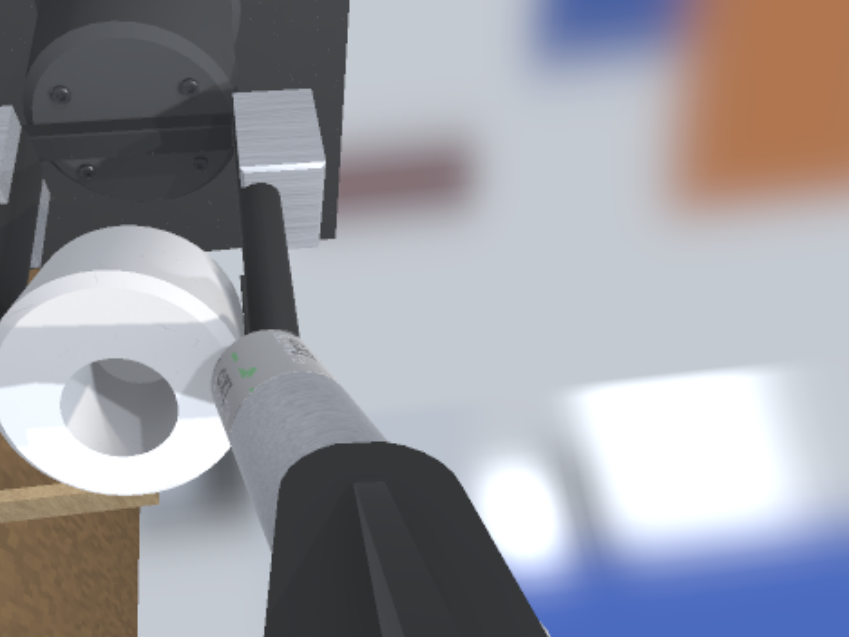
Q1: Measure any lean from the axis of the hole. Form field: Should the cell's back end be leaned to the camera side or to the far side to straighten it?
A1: The back end should be leaned 6° to the far side.
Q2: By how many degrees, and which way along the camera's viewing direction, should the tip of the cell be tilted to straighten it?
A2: 6° toward the camera
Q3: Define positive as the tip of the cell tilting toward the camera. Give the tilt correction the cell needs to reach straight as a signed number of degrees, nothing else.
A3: 6
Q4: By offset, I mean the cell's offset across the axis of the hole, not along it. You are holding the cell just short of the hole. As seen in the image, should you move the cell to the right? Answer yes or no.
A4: No
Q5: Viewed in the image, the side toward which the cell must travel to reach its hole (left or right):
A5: Left
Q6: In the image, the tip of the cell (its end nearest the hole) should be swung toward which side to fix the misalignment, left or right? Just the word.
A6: right
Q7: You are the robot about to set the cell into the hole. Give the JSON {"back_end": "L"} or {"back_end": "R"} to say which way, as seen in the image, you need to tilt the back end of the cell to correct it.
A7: {"back_end": "L"}
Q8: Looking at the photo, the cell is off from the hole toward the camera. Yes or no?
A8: Yes
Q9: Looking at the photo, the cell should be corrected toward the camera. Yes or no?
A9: No
